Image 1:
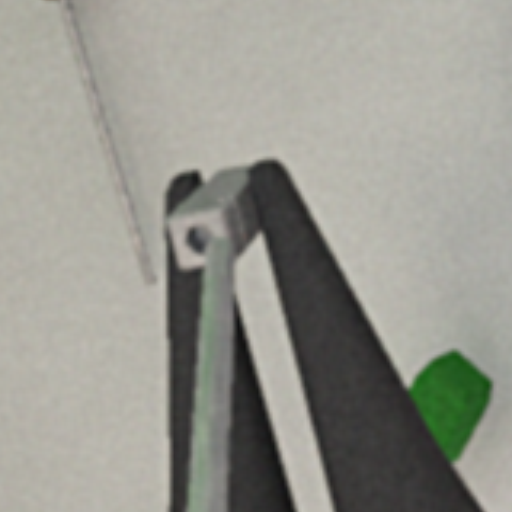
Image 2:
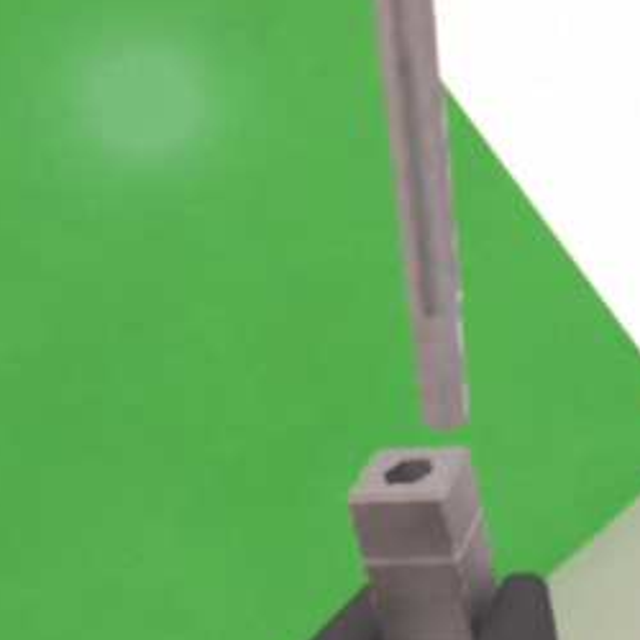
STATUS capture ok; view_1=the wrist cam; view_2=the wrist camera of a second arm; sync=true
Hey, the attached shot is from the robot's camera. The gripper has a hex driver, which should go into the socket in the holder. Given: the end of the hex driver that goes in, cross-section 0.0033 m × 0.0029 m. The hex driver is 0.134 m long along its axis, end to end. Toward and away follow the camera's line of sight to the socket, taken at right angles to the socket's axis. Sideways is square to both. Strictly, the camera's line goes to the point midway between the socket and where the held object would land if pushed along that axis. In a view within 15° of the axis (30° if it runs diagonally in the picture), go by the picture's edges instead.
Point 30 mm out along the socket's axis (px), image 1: (119, 323)
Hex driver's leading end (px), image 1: (220, 247)
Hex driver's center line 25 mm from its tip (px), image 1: (215, 358)

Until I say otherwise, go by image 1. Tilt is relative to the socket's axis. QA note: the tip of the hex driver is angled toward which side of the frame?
Left

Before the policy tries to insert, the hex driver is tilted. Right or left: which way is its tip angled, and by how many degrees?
Left, 12 degrees
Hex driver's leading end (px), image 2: (445, 416)

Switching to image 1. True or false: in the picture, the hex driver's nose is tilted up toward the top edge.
True

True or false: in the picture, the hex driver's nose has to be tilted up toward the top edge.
False

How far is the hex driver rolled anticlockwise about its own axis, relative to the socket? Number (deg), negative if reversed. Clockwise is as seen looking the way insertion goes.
-18

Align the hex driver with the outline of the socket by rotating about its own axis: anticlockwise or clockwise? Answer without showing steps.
Anticlockwise
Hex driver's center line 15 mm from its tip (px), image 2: (427, 235)

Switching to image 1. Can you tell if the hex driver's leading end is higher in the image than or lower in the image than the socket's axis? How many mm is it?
0.4 mm higher
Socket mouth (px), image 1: (200, 240)
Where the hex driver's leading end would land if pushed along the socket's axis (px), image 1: (230, 237)
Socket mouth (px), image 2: (407, 470)
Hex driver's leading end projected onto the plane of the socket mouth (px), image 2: (456, 469)
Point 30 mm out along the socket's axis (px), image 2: (307, 43)
